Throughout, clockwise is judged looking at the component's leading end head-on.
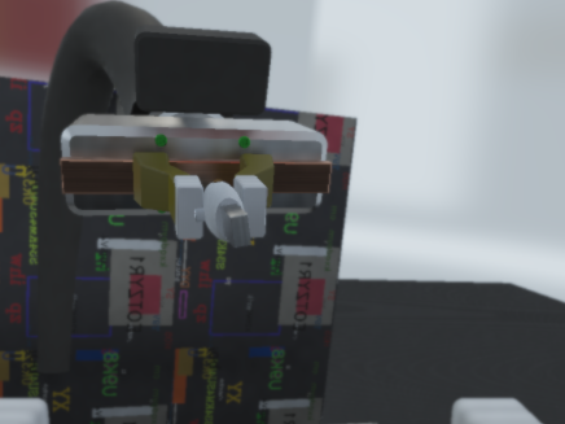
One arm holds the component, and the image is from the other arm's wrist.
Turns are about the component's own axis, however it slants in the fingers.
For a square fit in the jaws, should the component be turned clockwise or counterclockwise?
Clockwise
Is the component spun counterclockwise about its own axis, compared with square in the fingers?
Yes
